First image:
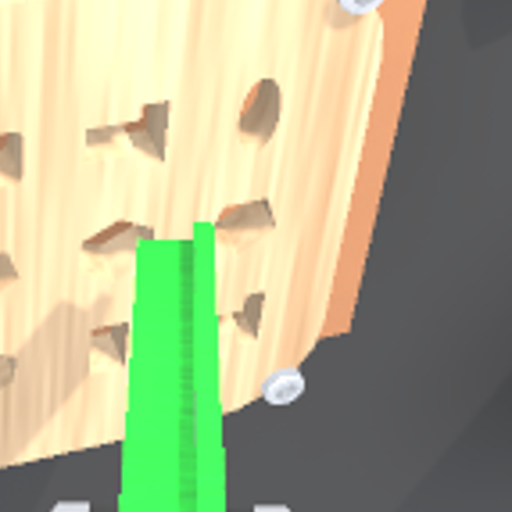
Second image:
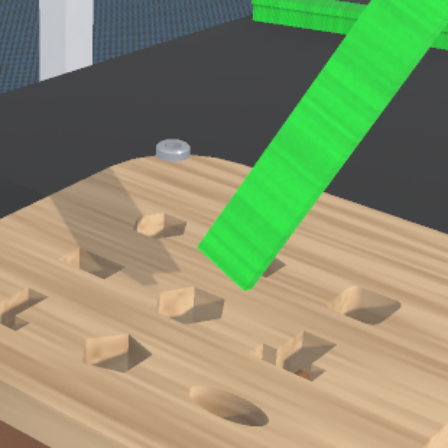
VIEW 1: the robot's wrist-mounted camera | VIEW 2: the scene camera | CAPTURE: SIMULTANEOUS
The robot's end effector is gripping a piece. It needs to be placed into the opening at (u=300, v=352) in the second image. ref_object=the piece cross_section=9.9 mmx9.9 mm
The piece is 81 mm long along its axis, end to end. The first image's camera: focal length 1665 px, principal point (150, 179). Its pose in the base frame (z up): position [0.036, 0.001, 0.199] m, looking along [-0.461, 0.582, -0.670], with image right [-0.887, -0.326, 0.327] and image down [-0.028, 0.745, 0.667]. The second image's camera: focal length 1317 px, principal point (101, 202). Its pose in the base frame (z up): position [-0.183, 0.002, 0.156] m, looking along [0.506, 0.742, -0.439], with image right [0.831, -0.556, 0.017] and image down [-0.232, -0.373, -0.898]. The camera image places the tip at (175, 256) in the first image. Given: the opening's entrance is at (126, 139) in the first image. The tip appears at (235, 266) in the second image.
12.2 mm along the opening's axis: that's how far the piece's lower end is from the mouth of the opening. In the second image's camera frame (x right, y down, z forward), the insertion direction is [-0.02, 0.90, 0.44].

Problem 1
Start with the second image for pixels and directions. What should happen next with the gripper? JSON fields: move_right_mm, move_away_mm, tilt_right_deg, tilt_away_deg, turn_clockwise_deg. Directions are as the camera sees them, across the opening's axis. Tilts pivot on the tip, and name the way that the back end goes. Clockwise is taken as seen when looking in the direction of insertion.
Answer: {"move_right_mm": 10.8, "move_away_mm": -2.7, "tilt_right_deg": -30, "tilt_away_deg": -7, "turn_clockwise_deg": 0}
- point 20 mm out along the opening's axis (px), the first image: (178, 245)
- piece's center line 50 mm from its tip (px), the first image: (172, 457)
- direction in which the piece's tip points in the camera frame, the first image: [0.02, -0.37, 0.93]
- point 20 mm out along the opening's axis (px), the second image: (311, 235)
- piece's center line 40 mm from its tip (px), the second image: (393, 48)
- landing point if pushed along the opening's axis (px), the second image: (230, 336)
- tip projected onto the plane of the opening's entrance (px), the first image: (144, 193)
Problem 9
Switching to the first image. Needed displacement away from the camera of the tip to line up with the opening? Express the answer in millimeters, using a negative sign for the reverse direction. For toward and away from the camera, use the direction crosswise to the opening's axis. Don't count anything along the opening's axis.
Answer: -11.1
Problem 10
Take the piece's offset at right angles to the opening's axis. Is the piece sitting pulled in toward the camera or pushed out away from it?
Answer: Pushed out away from the camera, 11.1 mm.
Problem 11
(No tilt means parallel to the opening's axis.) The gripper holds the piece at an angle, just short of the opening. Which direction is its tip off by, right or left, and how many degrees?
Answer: Right, 11 degrees
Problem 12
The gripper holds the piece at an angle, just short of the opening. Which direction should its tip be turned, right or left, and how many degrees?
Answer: Left, 11 degrees
